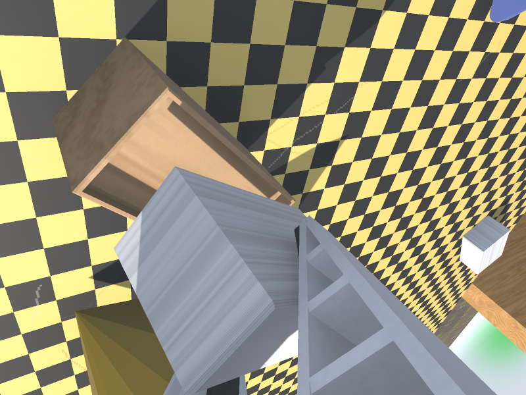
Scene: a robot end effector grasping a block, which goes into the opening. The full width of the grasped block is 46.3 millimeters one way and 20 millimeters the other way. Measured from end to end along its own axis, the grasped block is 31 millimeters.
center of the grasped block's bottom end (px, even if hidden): (222, 222)
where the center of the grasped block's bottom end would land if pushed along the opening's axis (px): (204, 196)

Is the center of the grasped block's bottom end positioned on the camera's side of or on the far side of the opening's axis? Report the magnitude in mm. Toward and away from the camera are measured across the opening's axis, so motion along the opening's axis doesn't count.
camera's side, 1.1 mm

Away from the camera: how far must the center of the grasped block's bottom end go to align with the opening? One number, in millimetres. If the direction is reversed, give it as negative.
+1.1
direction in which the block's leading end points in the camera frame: [-0.56, -0.65, 0.51]
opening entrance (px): (207, 198)

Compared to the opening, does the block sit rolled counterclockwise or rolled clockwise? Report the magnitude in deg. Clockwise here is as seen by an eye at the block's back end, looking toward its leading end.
counterclockwise, 10°

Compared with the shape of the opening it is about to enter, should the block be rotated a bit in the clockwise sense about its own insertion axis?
Yes

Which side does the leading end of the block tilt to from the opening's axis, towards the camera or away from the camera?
towards

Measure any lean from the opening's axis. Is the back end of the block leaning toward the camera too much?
No

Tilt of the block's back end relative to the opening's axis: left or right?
right

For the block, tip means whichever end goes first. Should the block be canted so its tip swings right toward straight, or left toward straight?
Right
